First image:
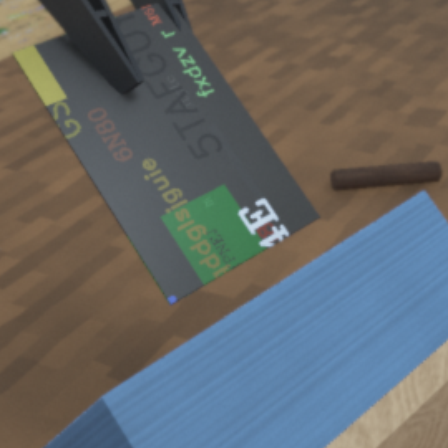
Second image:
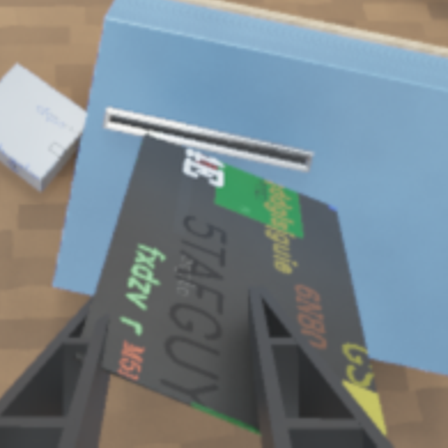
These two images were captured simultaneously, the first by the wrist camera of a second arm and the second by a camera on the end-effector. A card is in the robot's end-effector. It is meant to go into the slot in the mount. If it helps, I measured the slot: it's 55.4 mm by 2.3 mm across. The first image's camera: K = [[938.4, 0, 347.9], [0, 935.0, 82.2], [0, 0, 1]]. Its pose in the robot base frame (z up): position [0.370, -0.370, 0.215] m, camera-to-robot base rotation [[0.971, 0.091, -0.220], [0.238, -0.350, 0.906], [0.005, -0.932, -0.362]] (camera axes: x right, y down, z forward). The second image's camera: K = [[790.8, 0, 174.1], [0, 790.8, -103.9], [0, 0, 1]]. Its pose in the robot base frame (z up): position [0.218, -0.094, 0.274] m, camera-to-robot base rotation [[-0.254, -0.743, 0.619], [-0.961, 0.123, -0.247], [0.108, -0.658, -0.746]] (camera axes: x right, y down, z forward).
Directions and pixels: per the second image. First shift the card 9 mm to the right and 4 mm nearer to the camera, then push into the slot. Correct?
Not yet. That move goes the wrong way. Tilt the card's back end 2 deg to the right, pivoting on its tip. Turn it 9 deg anticlockwise, as seen from its back end. Shift the card 9 mm to the left and 4 mm nearer to the camera. Then guide it straight in.
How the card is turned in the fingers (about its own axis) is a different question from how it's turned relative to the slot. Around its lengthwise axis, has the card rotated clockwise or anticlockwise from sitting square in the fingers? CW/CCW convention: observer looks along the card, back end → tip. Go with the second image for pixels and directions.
Clockwise
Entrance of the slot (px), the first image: x=294, y=272
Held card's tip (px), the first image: x=250, y=258
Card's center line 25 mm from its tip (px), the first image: x=202, y=187
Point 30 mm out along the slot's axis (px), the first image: x=237, y=187
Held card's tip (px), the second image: x=239, y=170
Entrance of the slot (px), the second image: x=207, y=141
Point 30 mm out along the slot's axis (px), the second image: x=205, y=191
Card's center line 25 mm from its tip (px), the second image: x=238, y=219
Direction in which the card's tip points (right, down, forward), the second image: [0.09, -0.12, 0.99]
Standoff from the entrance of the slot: 10 mm
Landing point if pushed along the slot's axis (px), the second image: x=238, y=154
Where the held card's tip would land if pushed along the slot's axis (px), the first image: x=270, y=289
